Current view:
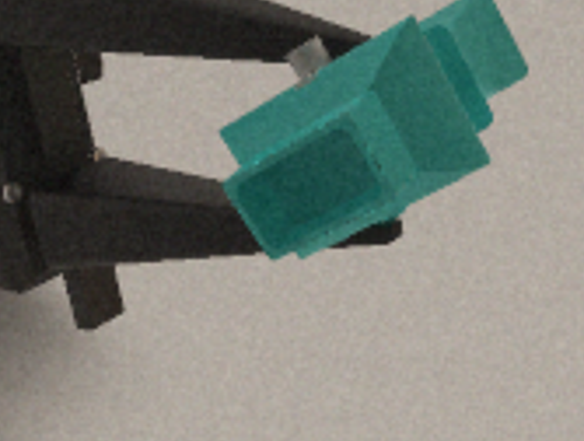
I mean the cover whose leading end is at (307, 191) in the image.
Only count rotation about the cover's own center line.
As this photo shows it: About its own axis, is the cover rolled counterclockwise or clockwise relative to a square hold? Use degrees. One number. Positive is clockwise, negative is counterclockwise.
-28
